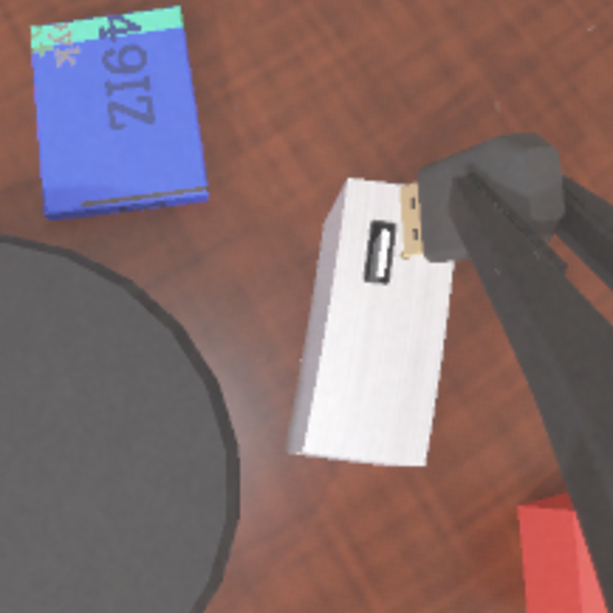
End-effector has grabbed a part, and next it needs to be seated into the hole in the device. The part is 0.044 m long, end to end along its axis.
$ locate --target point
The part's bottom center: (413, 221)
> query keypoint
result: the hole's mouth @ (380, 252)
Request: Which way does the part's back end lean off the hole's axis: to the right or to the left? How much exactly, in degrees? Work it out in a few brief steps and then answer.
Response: Bottom at (413, 221)
30 mm back along its center line: (495, 198)
If it were straight, that would be at (457, 169)
The difference has a component of 34.6 px to the right
At about 6.52 px/mm, that's 34.6 / 6.52 = 5.3 mm
Its back end leans asin(5.3 / 30) = 10° that way, so its bottom points to the left
Final answer: right, 10 deg
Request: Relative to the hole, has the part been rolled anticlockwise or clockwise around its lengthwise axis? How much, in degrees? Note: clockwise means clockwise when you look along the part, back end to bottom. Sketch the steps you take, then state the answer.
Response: Across its bottom, its midline runs from (410, 186) to (415, 255)
Matched to the hole, that would run from (417, 187) to (407, 255)
So it's rolled about 14° anticlockwise
Final answer: anticlockwise, 14 deg
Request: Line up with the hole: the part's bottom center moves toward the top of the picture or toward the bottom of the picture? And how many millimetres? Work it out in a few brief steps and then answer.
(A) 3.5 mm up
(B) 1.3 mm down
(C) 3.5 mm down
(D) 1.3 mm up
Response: Bottom at (413, 221), hole at (380, 252)
Gap along the axis ≈ 31.0 mm
Pushed straight in, it lands at (380, 258)
Its miss has a component of 6.3 px toward the bottom of the picture
Scale that way ≈ 4.81 px/mm
Offset = 6.3 / 4.81 = 1.3 mm
Final answer: D
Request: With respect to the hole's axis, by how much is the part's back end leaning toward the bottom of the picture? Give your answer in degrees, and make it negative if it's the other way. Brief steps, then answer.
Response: Bottom at (413, 221)
30 mm back along its center line: (495, 198)
If it were straight, that would be at (457, 169)
The difference has a component of 32.6 px toward the bottom of the picture
At about 6.79 px/mm, that's 32.6 / 6.79 = 4.8 mm
Its back end leans asin(4.8 / 30) = 9° that way, so its bottom points toward the top of the picture
Final answer: 9
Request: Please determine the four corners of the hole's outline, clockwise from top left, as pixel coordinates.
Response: (372, 221), (395, 224), (387, 283), (364, 280)
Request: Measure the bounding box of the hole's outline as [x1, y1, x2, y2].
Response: [364, 221, 395, 283]
